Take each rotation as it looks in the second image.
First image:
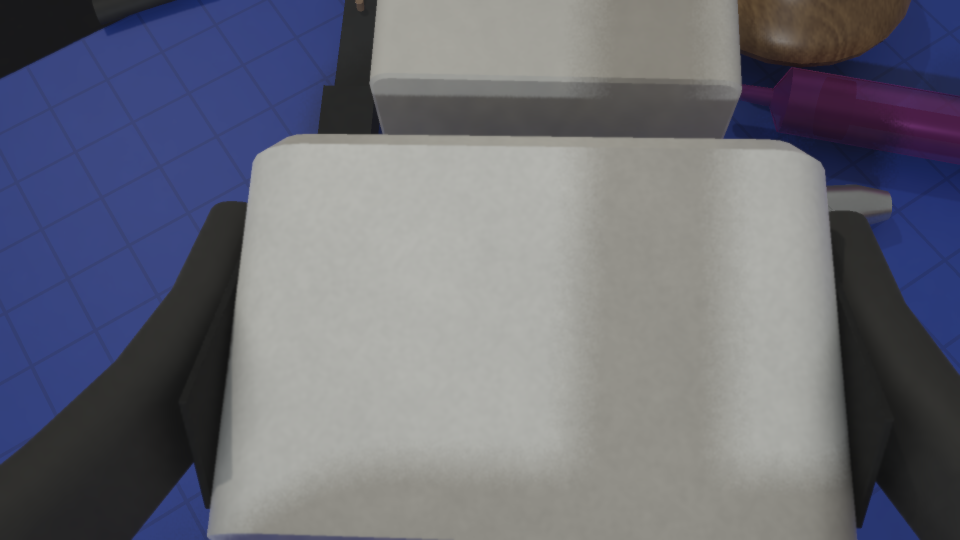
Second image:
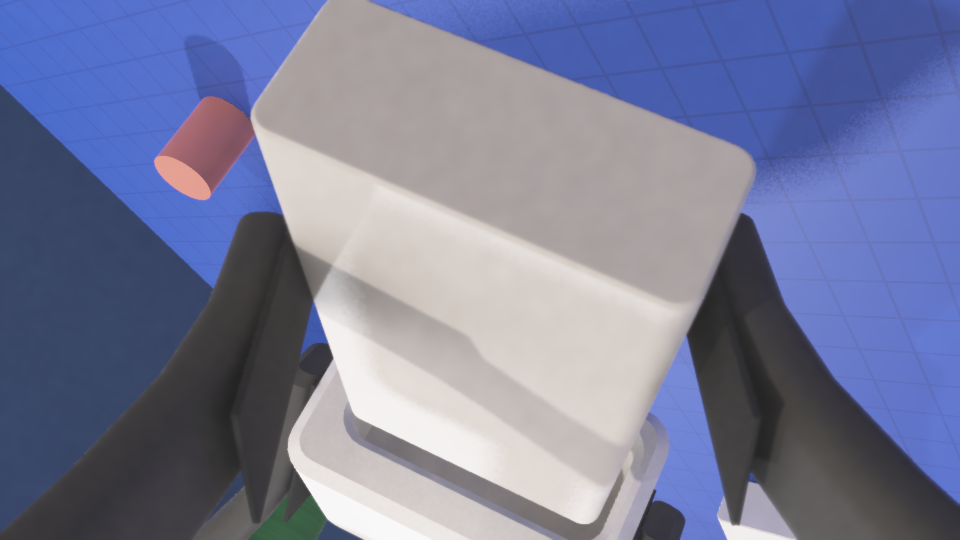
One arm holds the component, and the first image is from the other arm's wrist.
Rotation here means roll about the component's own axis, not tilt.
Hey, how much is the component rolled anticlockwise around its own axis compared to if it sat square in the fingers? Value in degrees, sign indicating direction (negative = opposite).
-25.4
